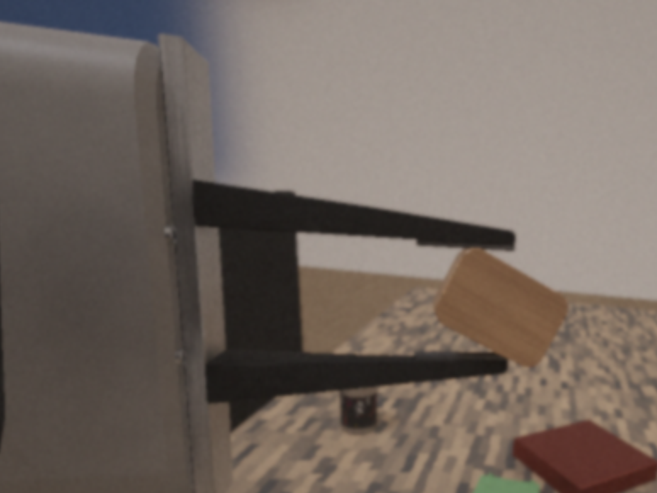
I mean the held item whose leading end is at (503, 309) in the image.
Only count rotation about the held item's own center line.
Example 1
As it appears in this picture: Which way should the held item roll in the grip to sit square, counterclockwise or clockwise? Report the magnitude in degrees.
counterclockwise, 26°

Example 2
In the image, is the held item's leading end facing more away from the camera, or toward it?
toward

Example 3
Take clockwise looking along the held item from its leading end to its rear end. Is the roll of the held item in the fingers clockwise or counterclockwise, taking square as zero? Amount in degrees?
clockwise, 26°
